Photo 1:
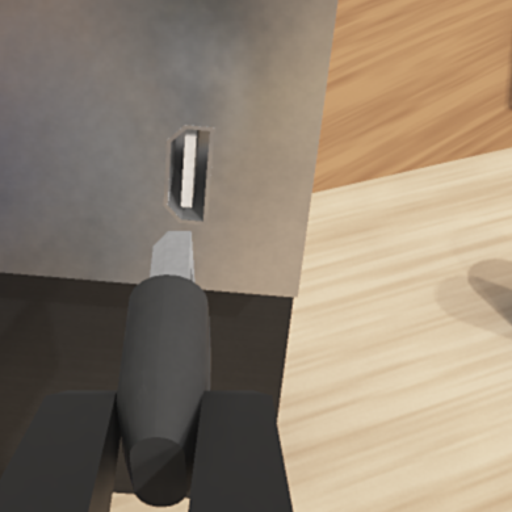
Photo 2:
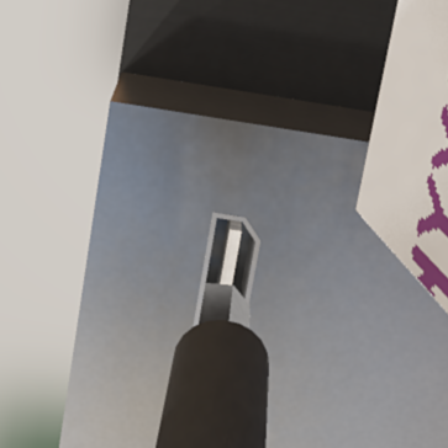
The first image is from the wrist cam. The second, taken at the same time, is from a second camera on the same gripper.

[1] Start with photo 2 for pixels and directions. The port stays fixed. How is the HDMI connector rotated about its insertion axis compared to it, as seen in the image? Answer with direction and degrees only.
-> counterclockwise 6 degrees

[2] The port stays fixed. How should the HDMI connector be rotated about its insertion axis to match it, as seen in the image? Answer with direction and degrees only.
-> clockwise 6 degrees

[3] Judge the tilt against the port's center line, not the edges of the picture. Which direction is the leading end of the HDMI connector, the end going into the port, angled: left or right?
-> right

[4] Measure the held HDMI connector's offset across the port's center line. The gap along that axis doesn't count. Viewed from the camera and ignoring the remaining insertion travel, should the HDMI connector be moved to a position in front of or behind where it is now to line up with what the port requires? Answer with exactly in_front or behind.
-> behind
